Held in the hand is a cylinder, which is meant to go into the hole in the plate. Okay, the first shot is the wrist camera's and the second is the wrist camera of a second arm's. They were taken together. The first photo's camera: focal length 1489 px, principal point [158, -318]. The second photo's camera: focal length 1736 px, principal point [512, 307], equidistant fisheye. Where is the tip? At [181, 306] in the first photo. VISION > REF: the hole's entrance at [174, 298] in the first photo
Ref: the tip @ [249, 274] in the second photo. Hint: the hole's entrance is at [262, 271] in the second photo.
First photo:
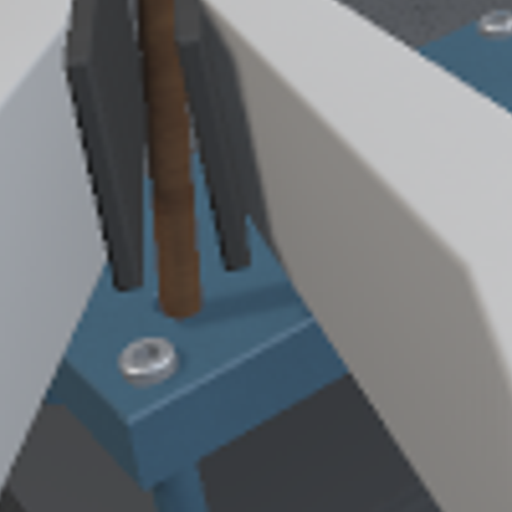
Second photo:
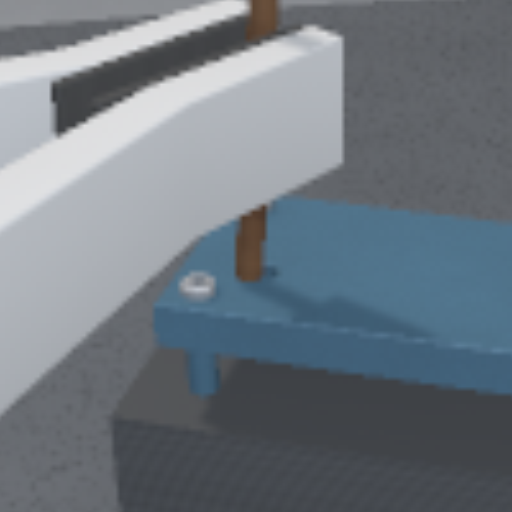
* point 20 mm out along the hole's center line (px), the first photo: [136, 125]
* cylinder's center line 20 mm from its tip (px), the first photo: [167, 126]
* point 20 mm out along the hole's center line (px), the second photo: [259, 156]
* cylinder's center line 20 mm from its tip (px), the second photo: [254, 164]
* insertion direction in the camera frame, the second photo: [-0.04, 0.86, 0.51]
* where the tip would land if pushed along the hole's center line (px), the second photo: [249, 281]
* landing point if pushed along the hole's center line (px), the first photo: [183, 317]
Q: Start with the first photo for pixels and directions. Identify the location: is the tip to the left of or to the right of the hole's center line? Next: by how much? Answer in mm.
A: 1 mm right
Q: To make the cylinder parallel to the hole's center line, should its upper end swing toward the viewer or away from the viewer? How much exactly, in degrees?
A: 2 deg away
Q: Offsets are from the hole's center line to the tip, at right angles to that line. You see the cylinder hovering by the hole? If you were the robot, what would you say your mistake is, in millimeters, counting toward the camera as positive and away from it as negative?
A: +4 mm
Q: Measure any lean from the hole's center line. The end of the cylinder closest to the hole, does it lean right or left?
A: It leans left.
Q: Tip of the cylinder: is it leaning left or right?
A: Left.
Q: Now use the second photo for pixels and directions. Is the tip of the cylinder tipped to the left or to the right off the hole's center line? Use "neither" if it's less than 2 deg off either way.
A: left
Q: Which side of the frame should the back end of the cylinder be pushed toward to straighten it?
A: Left
